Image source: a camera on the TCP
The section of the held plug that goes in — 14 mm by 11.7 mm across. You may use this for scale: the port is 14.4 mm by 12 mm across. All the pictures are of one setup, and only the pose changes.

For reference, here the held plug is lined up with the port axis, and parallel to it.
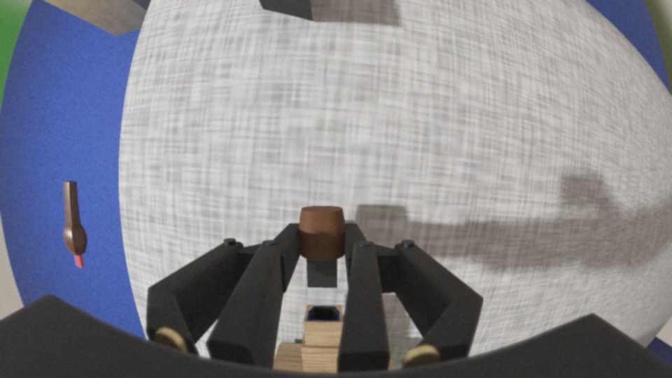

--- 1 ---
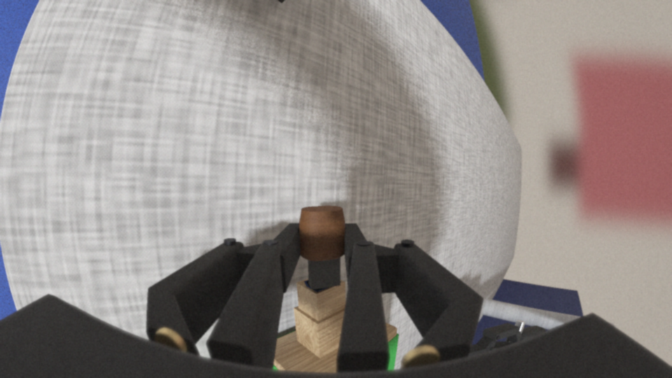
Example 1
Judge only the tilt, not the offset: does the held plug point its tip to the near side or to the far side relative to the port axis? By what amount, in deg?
1° to the far side
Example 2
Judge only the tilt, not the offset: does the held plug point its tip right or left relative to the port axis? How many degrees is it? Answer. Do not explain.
1° left
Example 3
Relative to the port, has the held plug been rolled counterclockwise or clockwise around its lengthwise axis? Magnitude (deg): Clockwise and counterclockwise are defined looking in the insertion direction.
25° clockwise
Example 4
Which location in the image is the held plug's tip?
[323, 282]
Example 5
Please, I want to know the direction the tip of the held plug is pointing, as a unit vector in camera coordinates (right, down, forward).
[0.00, 0.99, 0.11]

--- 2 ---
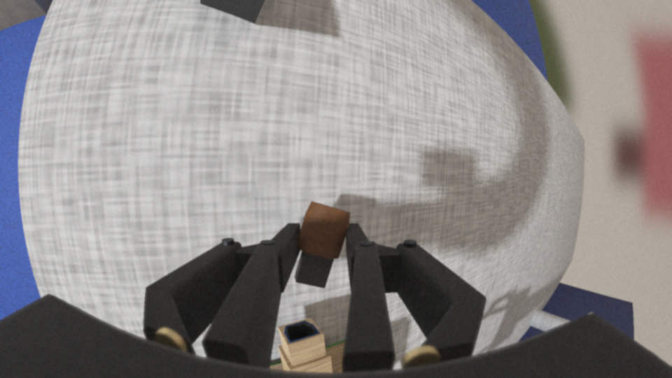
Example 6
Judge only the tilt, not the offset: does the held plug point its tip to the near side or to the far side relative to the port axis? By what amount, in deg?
7° to the near side
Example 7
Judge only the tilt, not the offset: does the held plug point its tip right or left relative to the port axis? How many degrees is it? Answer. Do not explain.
21° left
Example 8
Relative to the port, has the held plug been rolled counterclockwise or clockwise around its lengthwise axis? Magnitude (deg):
15° clockwise
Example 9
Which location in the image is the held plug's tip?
[308, 281]
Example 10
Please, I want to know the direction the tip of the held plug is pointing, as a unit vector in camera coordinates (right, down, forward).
[-0.29, 0.96, -0.05]

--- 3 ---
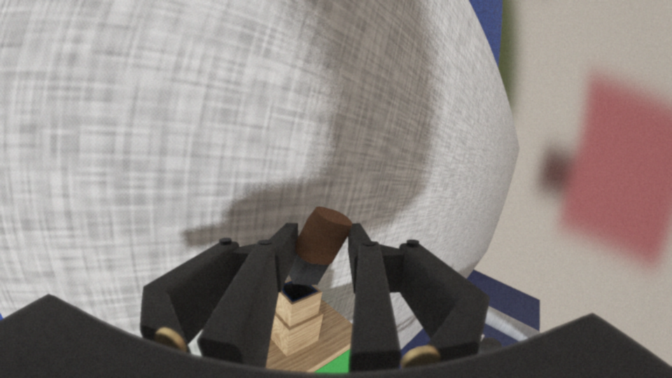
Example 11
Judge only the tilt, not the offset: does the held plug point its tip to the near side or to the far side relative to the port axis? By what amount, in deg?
0°
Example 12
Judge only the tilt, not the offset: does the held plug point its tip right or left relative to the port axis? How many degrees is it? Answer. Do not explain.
17° left
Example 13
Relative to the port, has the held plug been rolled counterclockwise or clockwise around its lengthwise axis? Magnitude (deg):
15° clockwise
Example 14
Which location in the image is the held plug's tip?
[301, 276]
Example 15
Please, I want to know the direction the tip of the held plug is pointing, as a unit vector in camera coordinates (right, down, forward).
[-0.45, 0.86, 0.23]

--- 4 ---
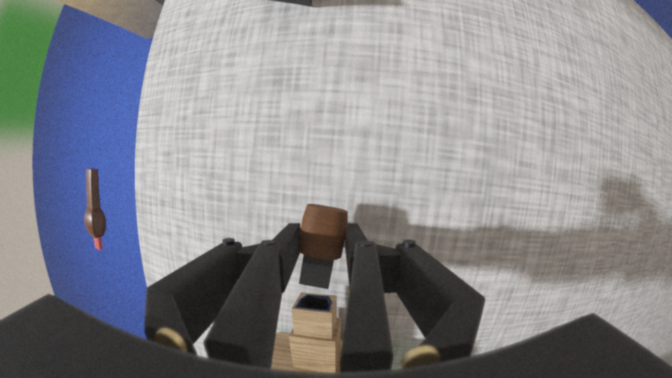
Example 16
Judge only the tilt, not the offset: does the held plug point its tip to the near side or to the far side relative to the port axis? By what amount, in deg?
3° to the near side
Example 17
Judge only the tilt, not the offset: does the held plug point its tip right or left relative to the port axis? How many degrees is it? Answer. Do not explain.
10° left
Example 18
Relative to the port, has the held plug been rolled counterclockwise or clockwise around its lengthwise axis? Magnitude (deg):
8° counterclockwise
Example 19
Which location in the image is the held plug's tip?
[314, 282]
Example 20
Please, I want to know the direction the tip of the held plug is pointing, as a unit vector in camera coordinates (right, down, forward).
[-0.18, 0.98, 0.05]

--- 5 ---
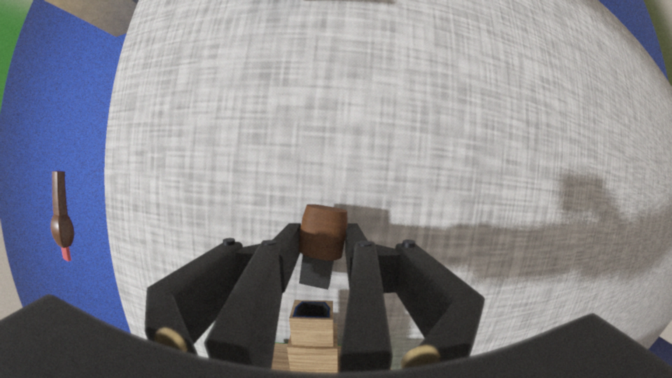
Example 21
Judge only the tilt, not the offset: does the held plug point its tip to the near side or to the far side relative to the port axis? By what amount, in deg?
1° to the near side
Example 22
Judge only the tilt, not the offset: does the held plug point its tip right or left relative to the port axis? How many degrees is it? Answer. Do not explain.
9° left
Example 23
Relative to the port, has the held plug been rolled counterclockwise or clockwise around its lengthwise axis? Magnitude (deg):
7° clockwise
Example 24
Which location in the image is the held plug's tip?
[315, 282]
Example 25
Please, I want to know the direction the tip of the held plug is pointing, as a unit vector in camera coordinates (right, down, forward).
[-0.15, 0.99, 0.06]

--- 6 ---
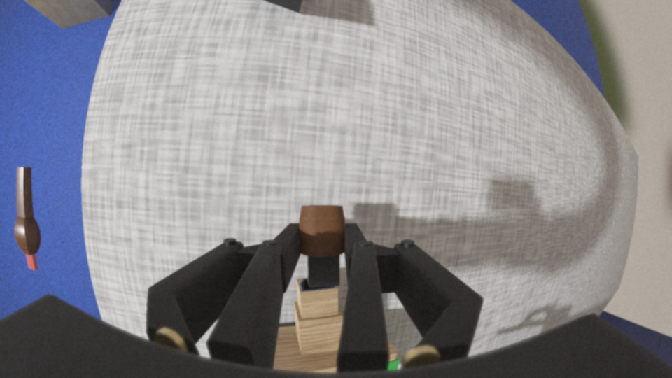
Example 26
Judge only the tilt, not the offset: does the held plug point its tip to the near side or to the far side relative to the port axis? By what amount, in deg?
7° to the near side
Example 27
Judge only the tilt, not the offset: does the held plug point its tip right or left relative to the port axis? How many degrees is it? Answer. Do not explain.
0°
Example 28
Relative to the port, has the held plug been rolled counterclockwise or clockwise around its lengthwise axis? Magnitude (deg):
4° clockwise
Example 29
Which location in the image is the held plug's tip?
[322, 282]
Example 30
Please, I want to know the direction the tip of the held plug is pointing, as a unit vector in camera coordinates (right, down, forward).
[0.00, 1.00, -0.04]

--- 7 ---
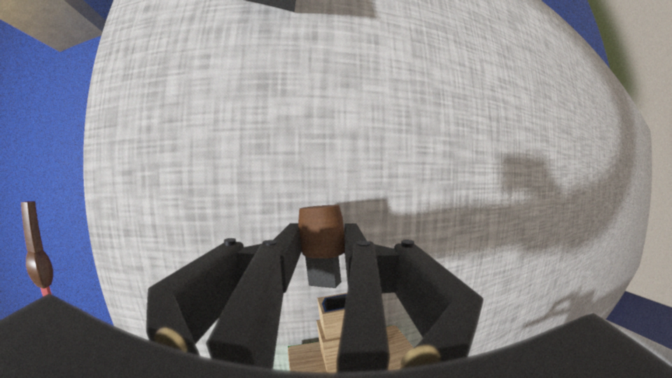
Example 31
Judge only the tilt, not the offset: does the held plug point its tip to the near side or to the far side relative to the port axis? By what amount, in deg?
5° to the near side
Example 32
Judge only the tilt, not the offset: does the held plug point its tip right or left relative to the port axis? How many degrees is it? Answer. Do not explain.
0°
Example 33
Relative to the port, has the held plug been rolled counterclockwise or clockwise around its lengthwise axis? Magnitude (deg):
35° clockwise
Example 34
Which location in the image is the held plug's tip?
[327, 282]
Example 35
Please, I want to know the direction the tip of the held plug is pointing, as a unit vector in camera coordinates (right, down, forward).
[0.10, 1.00, 0.01]
